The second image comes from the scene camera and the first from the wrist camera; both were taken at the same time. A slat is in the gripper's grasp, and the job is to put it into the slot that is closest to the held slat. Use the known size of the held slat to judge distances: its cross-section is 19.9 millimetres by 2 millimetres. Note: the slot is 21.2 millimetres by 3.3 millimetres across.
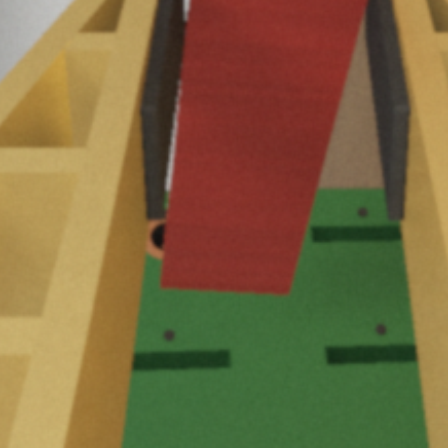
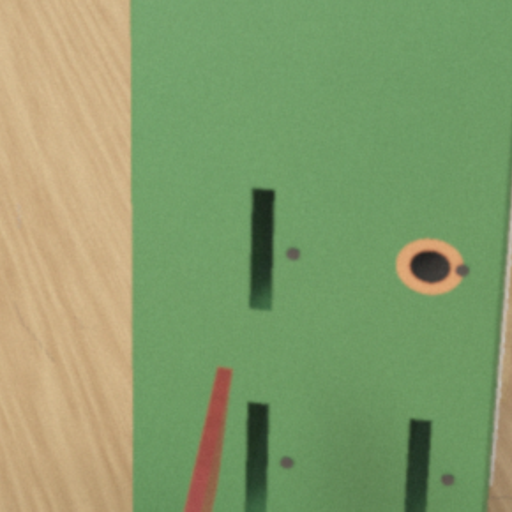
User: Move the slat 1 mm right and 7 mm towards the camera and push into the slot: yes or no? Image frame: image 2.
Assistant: No. Roll the slat 5° counterclockwise, as seen from its rear end. Then make that move, and guide it straight in.
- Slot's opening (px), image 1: (169, 360)
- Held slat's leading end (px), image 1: (224, 286)
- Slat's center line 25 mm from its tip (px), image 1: (240, 201)
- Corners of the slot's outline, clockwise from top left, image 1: (108, 353), (230, 349), (231, 367), (107, 372)
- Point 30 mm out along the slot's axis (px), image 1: (182, 277)
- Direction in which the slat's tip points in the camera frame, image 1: [-0.12, 0.69, 0.72]
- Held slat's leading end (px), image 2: (217, 425)
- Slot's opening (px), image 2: (261, 250)
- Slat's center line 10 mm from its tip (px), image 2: (206, 476)
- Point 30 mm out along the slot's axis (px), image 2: (231, 387)
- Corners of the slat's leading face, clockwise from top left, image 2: (217, 365), (233, 368), (217, 484), (202, 481)
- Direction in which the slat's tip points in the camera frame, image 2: [0.14, -0.47, 0.87]
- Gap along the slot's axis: 30 mm
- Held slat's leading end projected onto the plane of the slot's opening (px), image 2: (249, 285)
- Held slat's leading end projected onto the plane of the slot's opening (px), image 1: (207, 369)
